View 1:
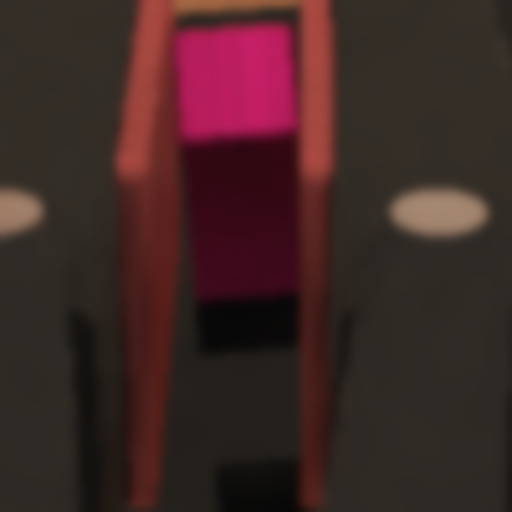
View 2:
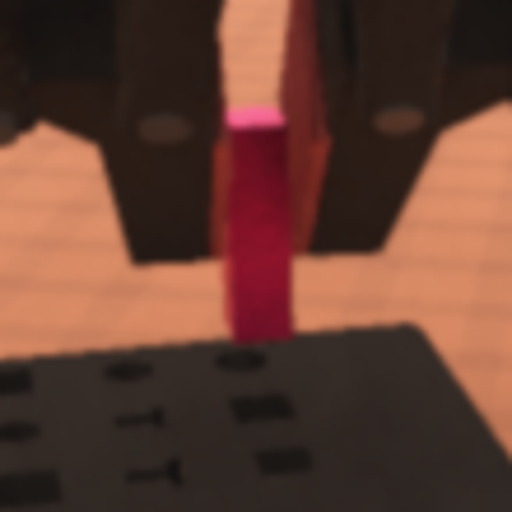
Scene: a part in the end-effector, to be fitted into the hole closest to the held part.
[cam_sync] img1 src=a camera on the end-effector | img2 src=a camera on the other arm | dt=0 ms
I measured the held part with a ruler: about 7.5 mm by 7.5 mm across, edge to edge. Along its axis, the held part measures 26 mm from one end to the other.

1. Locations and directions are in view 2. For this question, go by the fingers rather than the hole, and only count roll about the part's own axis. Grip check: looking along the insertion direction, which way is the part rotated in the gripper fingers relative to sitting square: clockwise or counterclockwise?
Counterclockwise
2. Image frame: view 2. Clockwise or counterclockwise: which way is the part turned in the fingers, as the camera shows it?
counterclockwise
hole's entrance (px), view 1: (248, 302)
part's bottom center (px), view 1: (245, 246)
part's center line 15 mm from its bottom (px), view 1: (240, 157)
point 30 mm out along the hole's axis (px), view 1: (239, 125)
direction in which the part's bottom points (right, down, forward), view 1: [0.00, 0.43, 0.90]
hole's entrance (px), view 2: (262, 407)
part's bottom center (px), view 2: (259, 331)
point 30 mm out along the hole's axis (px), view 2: (252, 171)
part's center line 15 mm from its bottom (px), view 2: (254, 212)
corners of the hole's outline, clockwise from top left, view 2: (227, 398), (286, 392), (298, 417), (236, 423)
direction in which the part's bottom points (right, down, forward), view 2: [0.00, 0.84, 0.55]
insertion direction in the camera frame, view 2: [0.00, 0.84, 0.54]
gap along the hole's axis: 10.2 mm
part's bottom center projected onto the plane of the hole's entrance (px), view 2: (262, 407)
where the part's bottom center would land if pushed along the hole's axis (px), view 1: (248, 300)
